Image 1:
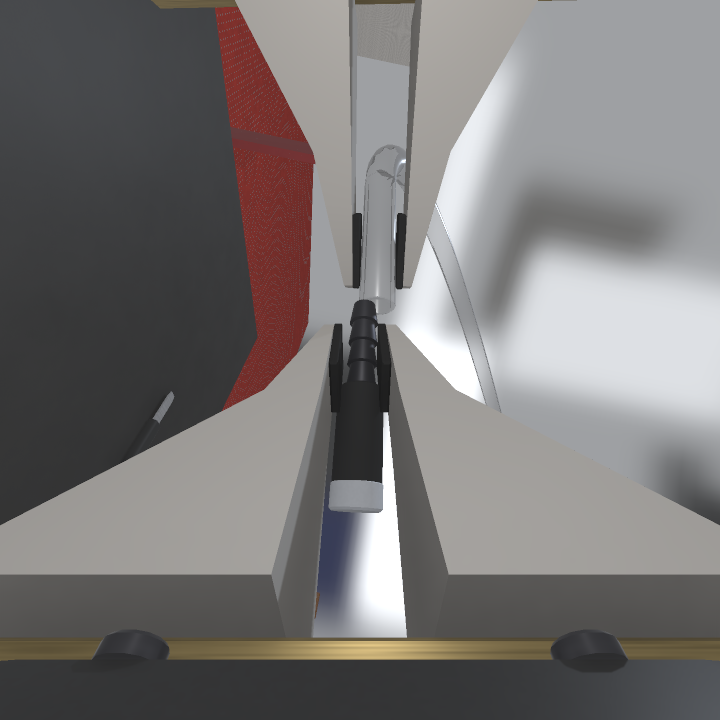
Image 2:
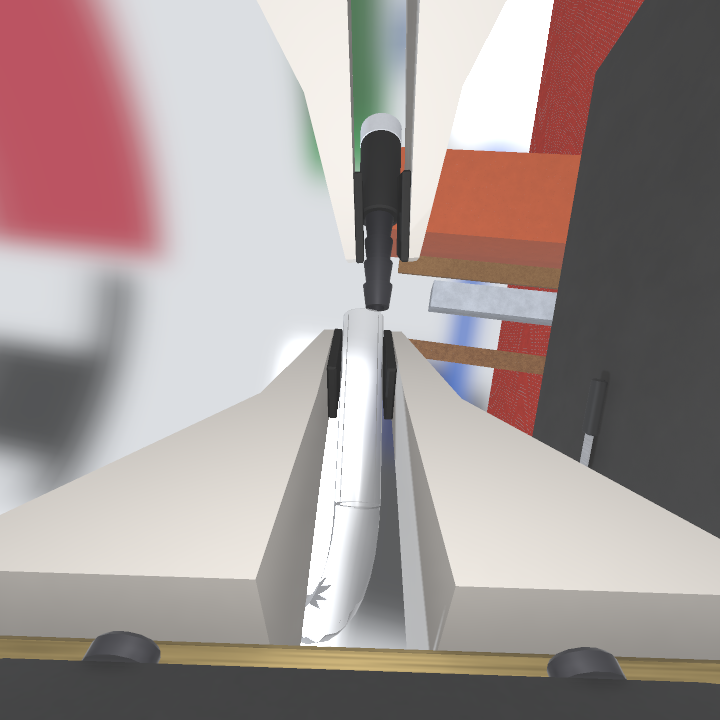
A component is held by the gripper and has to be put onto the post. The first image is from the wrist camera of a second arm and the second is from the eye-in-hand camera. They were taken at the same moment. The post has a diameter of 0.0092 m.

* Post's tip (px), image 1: (364,305)
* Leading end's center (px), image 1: (377,306)
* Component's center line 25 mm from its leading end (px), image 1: (378,246)
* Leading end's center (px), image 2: (363,316)
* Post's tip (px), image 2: (377,307)
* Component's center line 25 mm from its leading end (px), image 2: (360,394)
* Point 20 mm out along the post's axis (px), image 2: (375,372)
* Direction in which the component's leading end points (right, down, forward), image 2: [0.03, -0.96, 0.28]
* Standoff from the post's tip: 1.9 mm
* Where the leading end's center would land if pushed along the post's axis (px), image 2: (363,310)
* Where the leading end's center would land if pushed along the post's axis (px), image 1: (376,311)

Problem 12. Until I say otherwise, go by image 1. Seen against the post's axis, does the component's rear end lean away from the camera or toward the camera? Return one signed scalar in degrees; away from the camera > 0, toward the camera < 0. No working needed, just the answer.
-6

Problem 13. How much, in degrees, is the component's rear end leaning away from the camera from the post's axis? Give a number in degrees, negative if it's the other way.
-6

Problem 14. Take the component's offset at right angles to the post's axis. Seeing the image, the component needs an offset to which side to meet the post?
The left

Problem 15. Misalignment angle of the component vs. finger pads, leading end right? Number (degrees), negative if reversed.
0

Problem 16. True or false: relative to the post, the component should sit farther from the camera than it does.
False

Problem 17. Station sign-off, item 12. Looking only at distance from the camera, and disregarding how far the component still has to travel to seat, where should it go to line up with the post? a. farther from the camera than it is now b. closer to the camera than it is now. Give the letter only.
b

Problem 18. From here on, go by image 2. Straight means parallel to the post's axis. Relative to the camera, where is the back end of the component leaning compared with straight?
Toward the camera

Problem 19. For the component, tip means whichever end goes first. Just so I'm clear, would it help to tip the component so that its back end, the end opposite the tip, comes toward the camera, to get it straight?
No
